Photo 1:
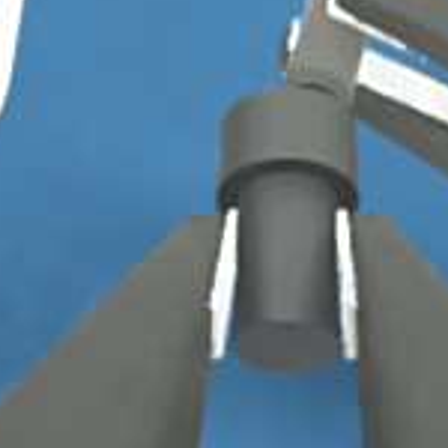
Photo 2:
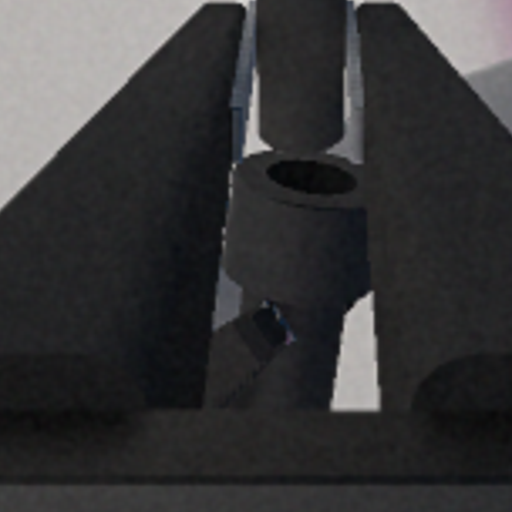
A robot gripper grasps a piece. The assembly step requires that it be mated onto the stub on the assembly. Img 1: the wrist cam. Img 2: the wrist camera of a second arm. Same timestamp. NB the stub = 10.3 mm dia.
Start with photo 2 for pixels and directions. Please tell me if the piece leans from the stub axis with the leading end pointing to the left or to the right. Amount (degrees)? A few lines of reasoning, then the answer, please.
Leading end at (311, 176)
30 mm back along its center line: (279, 403)
If it were straight, that would be at (312, 378)
The difference has a component of 32.8 px to the left
At about 7.92 px/mm, that's 32.8 / 7.92 = 4.1 mm
Its back end leans asin(4.1 / 30) = 8° that way, so its leading end points to the right
=> right, 8 degrees

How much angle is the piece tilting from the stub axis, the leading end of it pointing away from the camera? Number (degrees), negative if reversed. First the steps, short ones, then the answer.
Leading end at (311, 176)
30 mm back along its center line: (279, 403)
If it were straight, that would be at (312, 378)
The difference has a component of 30.3 px nearer to the camera
At about 5.41 px/mm, that's 30.3 / 5.41 = 5.6 mm
Its back end leans asin(5.6 / 30) = 11° that way, so its leading end points further from the camera
=> 11

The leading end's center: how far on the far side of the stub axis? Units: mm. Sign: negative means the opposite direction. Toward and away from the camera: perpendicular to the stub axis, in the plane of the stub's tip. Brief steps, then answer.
Photo 2: leading end at (311, 176), stub at (301, 142)
Photo 1: leading end at (288, 129), stub at (313, 99)
Let g be the gap along the axis, d the offset away from photo 2's camera, and s the offset to the right in photo 2
s ≈ 1.2 mm
In photo 2 it looks 4.1 mm out along the axis: 0.86 g - 0.51 d = 4.1
In photo 1 it looks -2.2 mm across the axis (right is positive): -0.93 d - 0.37 s = -2.2
Solving: g = 5.9 mm, d = 1.9 mm
=> 1.9

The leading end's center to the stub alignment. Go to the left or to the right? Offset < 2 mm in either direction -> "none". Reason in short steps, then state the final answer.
Leading end at (311, 176), stub at (301, 142)
Gap along the axis ≈ 5.9 mm
Pushed straight on, it lands at (311, 134)
Its miss has a component of 10.4 px to the right
Scale that way ≈ 8.44 px/mm
Offset = 10.4 / 8.44 = 1.2 mm
=> none
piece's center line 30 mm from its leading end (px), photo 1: (286, 320)
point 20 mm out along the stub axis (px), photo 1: (279, 215)
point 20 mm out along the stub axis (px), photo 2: (302, 283)
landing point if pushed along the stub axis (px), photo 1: (298, 97)
